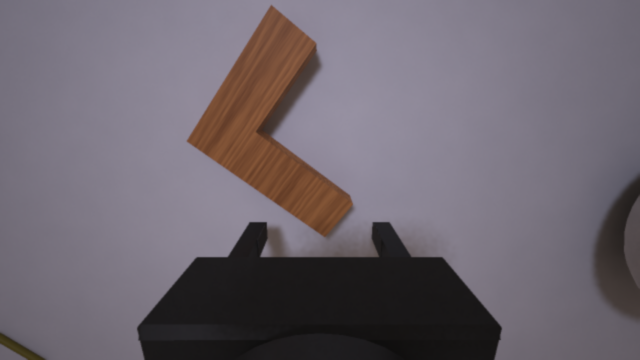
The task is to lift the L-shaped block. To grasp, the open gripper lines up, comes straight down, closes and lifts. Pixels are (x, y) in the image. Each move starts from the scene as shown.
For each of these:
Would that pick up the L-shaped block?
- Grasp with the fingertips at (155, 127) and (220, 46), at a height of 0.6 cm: No.
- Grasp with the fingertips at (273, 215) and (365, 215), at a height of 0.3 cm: No.
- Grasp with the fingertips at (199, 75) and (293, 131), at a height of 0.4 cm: Yes.
